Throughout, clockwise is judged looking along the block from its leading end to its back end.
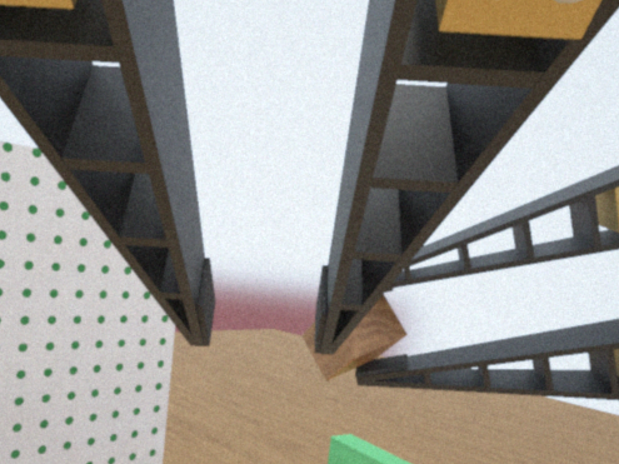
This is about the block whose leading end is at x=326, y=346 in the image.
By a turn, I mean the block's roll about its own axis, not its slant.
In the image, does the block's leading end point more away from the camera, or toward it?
Toward
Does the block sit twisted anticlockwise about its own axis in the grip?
Yes
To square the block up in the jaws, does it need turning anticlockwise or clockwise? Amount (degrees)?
31 deg clockwise
